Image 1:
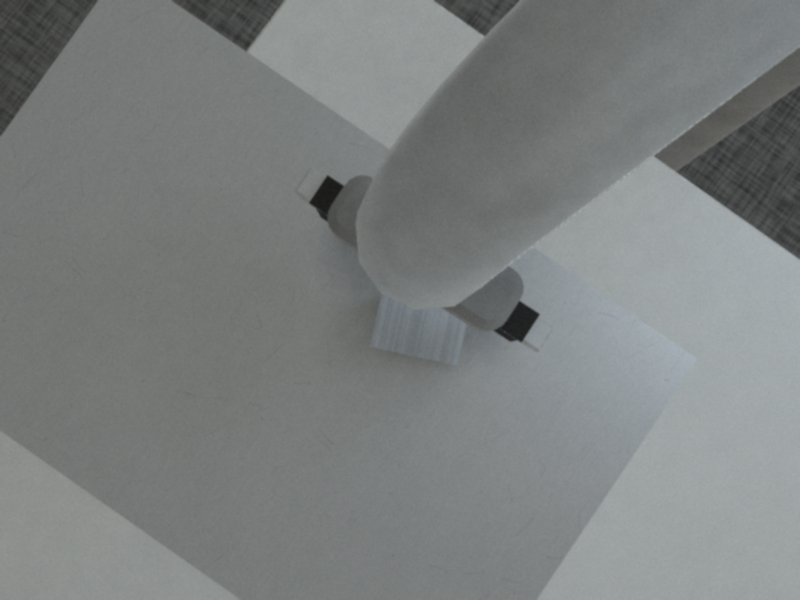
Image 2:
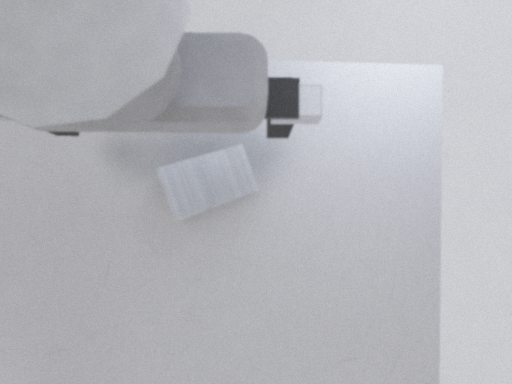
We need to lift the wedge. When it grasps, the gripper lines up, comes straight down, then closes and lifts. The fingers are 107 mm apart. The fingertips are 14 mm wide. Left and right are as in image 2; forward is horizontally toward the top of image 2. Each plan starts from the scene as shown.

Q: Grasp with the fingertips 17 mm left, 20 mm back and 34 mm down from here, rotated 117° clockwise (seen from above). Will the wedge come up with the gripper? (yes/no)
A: no

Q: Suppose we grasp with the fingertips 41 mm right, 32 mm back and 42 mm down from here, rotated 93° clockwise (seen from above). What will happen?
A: It slips out of the fingers as they lift.

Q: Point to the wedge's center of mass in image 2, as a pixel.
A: [199, 184]
